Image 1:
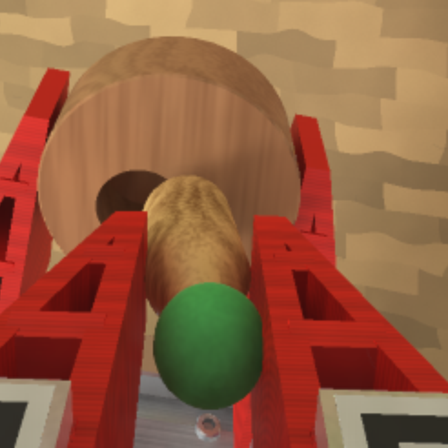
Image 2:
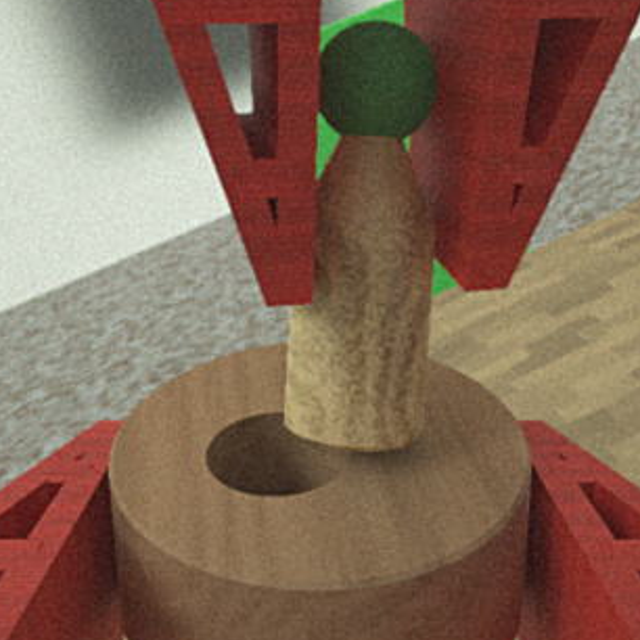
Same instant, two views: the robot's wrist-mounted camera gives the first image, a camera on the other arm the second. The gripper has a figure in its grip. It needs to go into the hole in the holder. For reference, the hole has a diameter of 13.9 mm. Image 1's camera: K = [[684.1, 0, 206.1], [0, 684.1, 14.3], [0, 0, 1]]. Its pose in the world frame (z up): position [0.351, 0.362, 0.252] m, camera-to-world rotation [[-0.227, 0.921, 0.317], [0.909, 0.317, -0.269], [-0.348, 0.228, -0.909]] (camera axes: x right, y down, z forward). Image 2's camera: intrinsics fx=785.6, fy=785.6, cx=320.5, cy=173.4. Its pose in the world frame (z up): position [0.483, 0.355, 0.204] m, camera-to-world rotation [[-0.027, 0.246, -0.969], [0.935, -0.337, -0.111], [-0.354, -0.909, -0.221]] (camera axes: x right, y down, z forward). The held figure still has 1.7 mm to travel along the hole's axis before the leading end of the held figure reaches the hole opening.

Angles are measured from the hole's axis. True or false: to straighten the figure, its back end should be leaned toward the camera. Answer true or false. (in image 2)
true

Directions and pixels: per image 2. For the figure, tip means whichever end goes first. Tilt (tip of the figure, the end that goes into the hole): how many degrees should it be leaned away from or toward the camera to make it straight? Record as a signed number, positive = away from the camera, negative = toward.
13°

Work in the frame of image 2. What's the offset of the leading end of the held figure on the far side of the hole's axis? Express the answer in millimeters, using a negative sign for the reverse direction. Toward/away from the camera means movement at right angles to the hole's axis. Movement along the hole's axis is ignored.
+1.1

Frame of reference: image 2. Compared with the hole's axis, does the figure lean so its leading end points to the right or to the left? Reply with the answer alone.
left

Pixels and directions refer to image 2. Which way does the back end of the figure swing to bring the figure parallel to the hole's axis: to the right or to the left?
left
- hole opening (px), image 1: x=139, y=208
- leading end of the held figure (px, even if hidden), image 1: x=186, y=216
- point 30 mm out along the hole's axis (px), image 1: x=112, y=360
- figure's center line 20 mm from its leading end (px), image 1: x=198, y=280
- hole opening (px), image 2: x=277, y=450
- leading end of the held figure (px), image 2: x=352, y=427
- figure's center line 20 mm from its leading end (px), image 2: x=366, y=224
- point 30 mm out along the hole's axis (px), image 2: x=270, y=148
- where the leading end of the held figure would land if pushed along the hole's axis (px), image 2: x=352, y=442
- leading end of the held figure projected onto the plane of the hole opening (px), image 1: x=186, y=210
